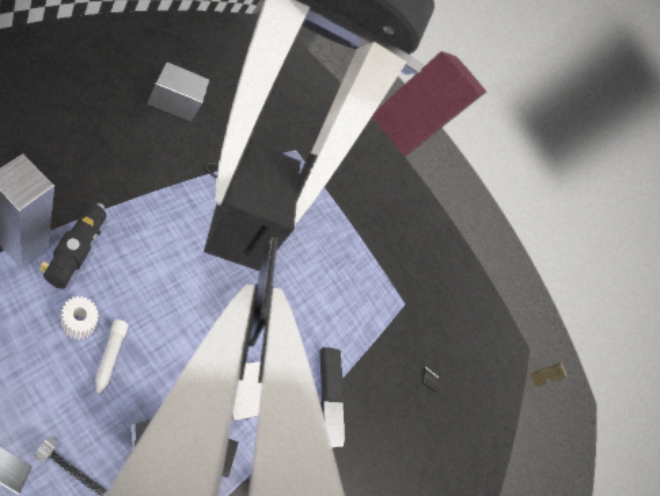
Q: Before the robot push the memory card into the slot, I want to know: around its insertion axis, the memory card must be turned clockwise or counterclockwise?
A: Clockwise

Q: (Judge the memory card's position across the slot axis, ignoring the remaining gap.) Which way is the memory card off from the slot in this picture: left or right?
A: right

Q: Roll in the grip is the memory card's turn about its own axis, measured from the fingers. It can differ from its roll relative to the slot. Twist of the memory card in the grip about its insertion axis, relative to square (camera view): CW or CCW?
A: CW

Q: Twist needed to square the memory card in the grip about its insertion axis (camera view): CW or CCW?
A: CCW

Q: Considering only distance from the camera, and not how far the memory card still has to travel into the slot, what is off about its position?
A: It is too close to the camera
